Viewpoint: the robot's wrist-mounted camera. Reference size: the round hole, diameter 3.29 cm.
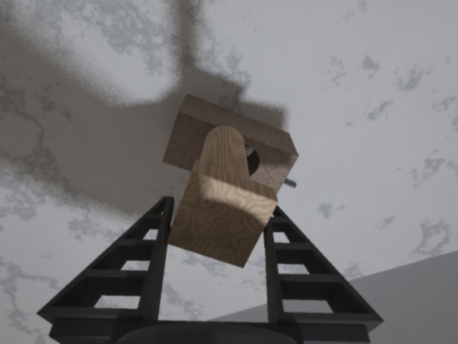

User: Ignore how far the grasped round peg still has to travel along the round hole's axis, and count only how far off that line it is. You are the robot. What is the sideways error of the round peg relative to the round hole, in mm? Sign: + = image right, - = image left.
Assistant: -12.3 mm
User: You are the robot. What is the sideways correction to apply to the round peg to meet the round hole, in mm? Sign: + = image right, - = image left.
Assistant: +12.3 mm
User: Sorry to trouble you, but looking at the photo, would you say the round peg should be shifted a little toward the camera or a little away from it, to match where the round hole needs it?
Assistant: away
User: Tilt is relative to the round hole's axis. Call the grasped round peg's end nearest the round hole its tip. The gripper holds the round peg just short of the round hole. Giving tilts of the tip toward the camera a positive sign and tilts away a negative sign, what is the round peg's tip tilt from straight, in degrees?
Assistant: -7°
